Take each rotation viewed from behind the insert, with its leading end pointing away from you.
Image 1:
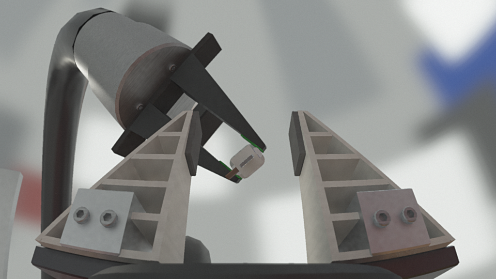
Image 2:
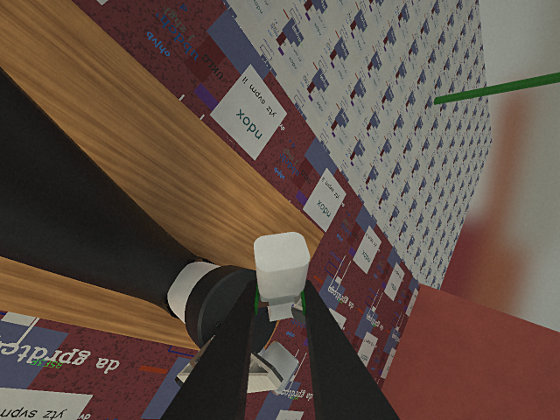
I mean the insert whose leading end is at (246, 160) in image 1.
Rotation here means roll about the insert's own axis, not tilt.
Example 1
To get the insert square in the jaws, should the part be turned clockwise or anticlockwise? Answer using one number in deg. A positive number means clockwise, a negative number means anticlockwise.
11
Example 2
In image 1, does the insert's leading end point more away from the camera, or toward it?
Toward
